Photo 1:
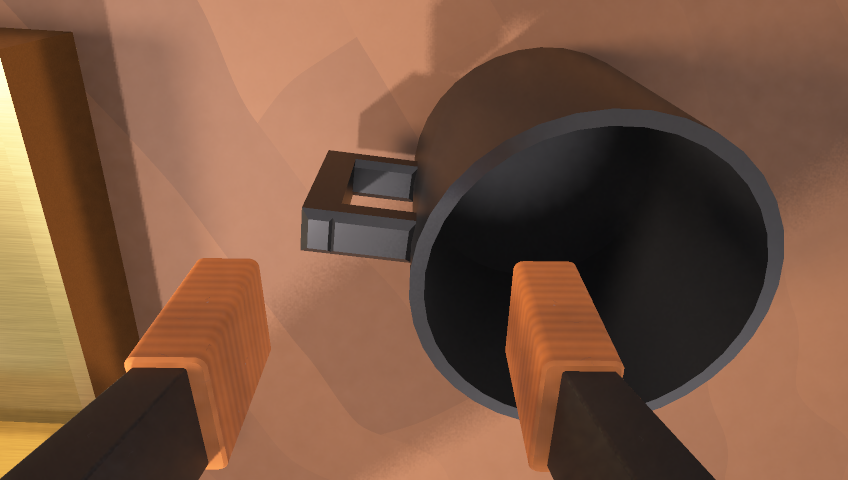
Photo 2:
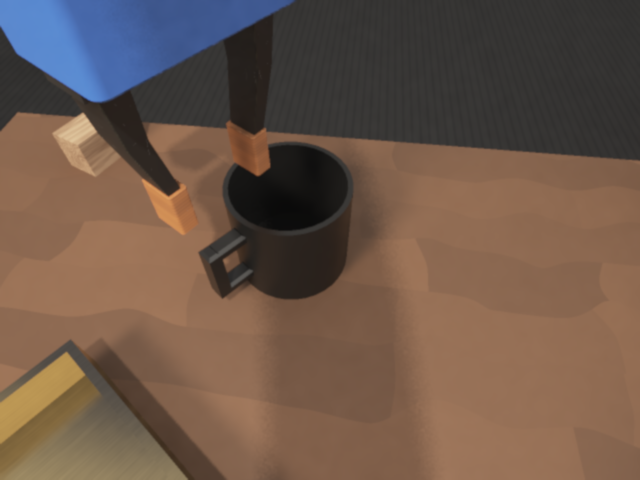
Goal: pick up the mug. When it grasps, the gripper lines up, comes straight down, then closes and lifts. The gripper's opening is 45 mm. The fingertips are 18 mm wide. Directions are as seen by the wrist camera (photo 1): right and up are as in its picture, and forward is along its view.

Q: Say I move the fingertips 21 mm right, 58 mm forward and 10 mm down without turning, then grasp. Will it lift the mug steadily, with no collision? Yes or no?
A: Yes

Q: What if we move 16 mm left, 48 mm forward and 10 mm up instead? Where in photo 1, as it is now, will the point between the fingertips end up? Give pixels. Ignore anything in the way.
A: (341, 249)

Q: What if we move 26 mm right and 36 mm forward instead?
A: (501, 291)
